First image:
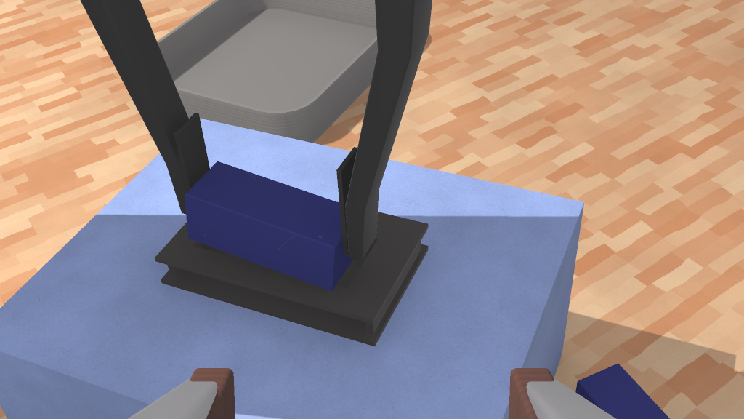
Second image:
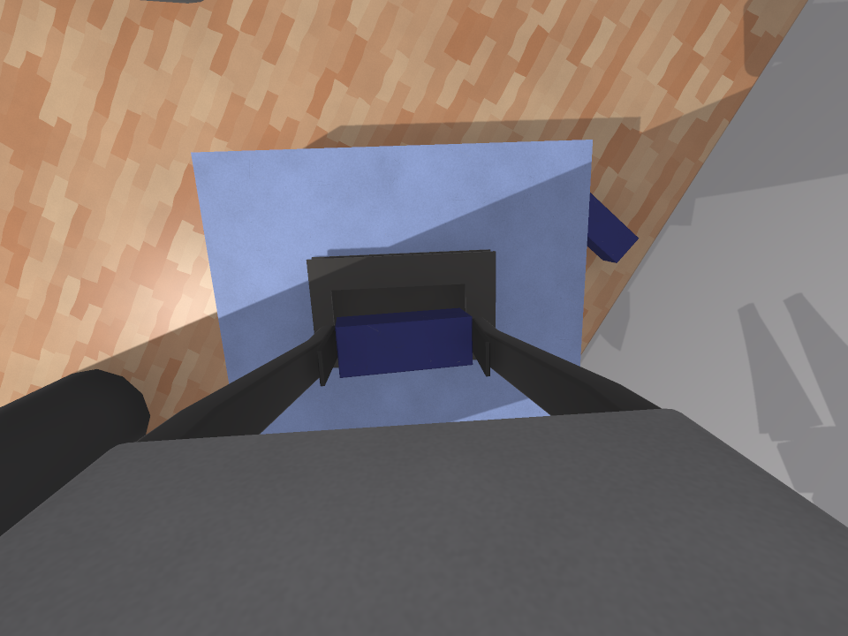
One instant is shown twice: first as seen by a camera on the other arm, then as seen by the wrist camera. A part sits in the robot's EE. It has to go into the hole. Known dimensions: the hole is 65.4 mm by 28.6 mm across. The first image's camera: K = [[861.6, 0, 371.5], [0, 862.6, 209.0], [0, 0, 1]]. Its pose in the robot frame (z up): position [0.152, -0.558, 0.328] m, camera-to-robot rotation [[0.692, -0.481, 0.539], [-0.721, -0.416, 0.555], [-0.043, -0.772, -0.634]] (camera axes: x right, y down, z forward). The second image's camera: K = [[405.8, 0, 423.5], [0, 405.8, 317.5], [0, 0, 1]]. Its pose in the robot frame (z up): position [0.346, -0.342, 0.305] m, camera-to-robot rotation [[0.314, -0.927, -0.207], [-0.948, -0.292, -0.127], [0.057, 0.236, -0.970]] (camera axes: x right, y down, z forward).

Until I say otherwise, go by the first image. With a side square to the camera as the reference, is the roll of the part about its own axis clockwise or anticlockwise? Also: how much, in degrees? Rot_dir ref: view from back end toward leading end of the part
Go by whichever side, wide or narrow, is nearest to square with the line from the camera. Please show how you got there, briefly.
Across its leading end, its midline runs from (205, 221) to (343, 272)
Square to the camera, that would run from (193, 246) to (350, 246)
So it's rolled about 28° clockwise
Answer: 28° clockwise
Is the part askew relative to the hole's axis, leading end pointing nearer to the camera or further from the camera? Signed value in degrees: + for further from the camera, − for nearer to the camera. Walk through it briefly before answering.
Leading end at (273, 246)
20 mm back along its center line: (273, 205)
If it were straight, that would be at (266, 204)
The difference has a component of 1.6 px nearer to the camera
At about 1.73 px/mm, that's 1.6 / 1.73 = 0.9 mm
Its back end leans asin(0.9 / 20) = 3° that way, so its leading end points further from the camera
Answer: +3
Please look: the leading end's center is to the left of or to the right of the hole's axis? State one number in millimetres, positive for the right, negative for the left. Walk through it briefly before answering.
Leading end at (273, 246), hole at (285, 242)
Gap along the axis ≈ 5.0 mm
Pushed straight in, it lands at (274, 256)
Its miss has a component of 12.4 px to the left
Scale that way ≈ 2.64 px/mm
Offset = 12.4 / 2.64 = 4.7 mm
Answer: -4.7
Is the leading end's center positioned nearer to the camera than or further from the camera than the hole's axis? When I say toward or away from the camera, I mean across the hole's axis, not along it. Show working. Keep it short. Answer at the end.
The first image: leading end at (273, 246), hole at (285, 242)
The second image: leading end at (400, 334), hole at (400, 315)
Let g be the gap along the axis, d the offset away from the first image's camera, and s the offset to the right in the first image
s ≈ -4.7 mm
In the first image it looks -0.8 mm out along the axis: 0.76 g + 0.66 d + 0.01 s = -0.8
In the second image it looks 9.3 mm out along the axis: 0.23 g - 0.78 d - 0.58 s = 9.3
Solving: g = 5.0 mm, d = -6.9 mm
Answer: Nearer
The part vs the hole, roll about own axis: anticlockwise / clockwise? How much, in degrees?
0°
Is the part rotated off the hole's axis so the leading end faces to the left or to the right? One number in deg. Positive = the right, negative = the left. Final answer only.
-6
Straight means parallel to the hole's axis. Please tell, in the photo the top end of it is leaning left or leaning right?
right
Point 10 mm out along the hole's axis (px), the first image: (282, 222)
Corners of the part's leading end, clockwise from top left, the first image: (220, 205), (356, 253), (331, 291), (190, 238)
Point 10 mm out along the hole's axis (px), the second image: (400, 320)
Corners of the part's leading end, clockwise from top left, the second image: (337, 317), (458, 308), (459, 350), (341, 361)
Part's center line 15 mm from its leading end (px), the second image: (404, 343)
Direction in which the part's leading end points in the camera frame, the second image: [-0.17, -0.21, 0.96]
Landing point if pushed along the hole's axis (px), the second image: (400, 332)
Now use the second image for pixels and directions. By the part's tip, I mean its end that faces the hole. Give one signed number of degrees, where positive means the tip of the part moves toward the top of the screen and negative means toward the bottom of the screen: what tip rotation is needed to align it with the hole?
2
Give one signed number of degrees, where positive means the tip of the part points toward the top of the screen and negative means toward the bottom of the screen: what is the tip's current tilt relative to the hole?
-2
